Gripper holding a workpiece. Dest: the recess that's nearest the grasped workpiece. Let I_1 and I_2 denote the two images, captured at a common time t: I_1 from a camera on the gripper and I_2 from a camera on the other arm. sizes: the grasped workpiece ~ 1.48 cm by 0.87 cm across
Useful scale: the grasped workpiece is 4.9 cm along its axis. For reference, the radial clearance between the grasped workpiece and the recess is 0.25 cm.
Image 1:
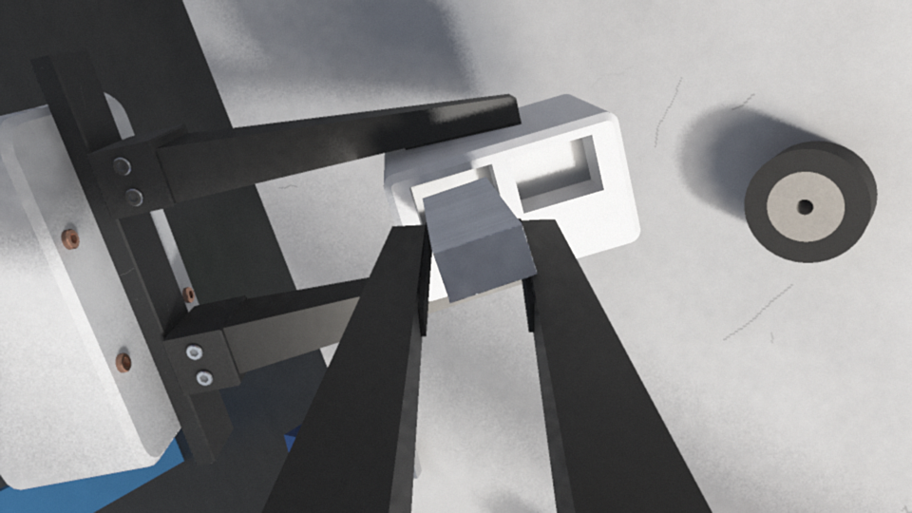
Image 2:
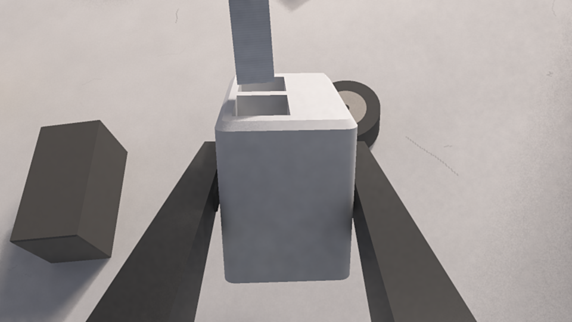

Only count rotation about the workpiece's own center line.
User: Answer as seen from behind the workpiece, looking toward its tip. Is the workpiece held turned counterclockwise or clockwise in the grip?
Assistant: Counterclockwise
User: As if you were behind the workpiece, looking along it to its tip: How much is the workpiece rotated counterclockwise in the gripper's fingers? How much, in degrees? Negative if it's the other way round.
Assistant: 15
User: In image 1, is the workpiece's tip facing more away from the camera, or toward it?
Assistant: Away
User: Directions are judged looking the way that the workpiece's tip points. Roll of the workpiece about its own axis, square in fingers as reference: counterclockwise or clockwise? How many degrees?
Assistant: 15 degrees counterclockwise
